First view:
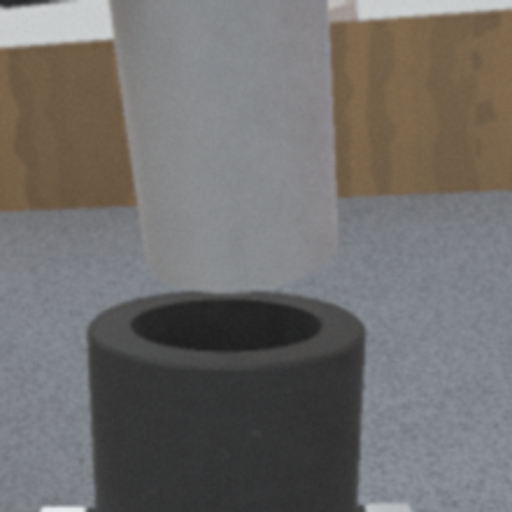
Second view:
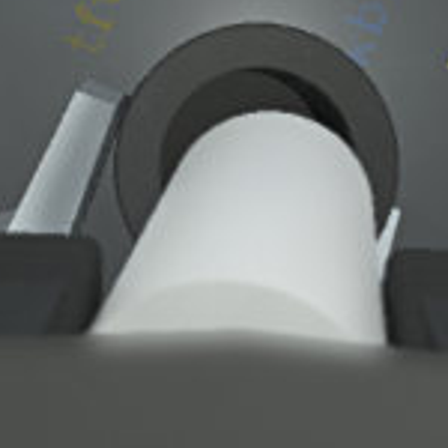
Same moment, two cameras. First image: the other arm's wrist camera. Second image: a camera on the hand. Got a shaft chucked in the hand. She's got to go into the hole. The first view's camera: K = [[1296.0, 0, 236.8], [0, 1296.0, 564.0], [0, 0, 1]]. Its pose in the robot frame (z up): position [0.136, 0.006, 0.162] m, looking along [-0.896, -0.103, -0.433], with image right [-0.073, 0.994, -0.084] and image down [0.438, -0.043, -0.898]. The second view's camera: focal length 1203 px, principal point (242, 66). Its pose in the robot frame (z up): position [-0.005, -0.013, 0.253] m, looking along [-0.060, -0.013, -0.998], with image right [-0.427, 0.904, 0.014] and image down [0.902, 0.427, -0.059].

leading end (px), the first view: (241, 246)
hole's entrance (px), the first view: (226, 323)
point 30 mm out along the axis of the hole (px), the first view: (226, 31)
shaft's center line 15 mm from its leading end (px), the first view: (228, 104)
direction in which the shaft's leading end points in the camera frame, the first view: [0.09, 0.77, 0.64]
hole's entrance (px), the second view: (258, 166)
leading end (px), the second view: (270, 211)
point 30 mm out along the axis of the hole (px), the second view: (296, 189)
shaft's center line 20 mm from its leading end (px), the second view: (256, 280)
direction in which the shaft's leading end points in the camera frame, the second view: [0.08, -0.17, 0.98]
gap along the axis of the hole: 9.4 mm
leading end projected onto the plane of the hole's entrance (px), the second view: (260, 202)
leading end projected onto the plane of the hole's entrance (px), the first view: (241, 333)
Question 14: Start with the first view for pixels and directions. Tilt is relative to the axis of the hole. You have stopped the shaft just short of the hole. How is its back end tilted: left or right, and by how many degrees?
Left, 5°
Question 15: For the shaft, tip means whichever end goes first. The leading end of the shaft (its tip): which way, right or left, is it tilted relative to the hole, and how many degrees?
Right, 5°
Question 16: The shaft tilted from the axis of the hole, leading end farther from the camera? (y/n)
yes
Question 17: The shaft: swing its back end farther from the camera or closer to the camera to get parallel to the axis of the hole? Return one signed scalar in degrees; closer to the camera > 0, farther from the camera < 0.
-13
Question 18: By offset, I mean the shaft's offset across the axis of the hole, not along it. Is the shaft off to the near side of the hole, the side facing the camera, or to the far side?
near
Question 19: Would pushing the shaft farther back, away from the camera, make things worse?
No
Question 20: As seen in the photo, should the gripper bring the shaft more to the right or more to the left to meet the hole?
It should bring it more to the left.
